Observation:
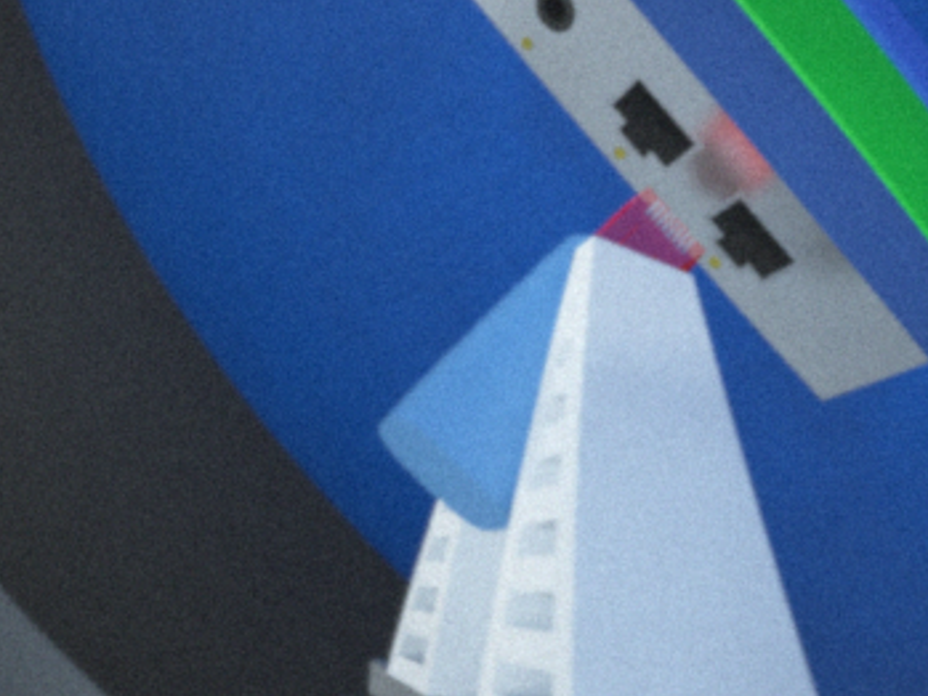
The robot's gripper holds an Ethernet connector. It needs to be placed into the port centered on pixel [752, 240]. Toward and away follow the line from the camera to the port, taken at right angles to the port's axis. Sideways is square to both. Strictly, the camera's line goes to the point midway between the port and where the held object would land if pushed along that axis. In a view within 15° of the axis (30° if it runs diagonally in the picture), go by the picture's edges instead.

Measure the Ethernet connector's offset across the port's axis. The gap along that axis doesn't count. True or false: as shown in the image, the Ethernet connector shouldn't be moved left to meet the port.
True
